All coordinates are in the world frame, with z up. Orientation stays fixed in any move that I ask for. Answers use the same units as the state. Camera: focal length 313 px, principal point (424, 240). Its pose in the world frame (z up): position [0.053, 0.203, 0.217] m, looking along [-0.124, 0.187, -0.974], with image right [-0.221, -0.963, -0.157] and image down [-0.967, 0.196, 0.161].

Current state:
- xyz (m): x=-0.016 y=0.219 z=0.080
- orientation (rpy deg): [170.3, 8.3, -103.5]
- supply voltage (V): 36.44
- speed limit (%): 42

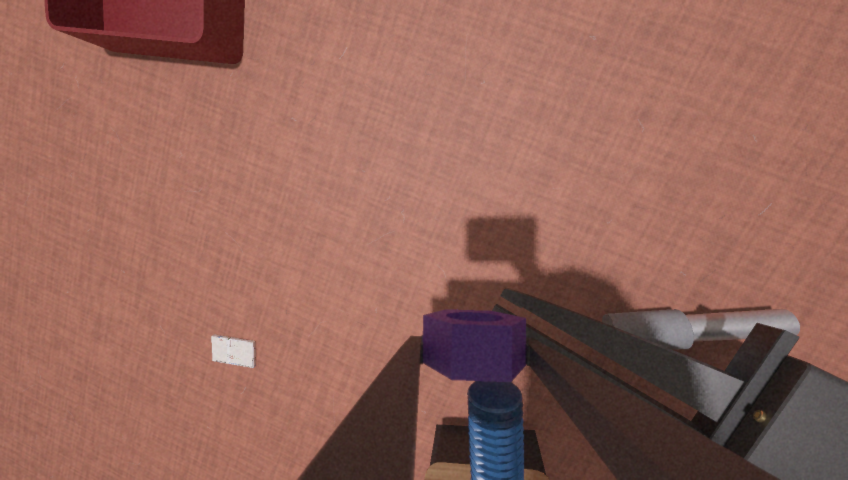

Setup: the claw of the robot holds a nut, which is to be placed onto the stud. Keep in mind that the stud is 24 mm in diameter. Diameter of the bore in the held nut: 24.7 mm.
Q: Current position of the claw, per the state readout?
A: x=-0.016 y=0.219 z=0.080
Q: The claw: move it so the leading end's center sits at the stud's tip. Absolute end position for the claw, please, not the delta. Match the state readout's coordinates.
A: x=-0.030 y=0.213 z=0.079
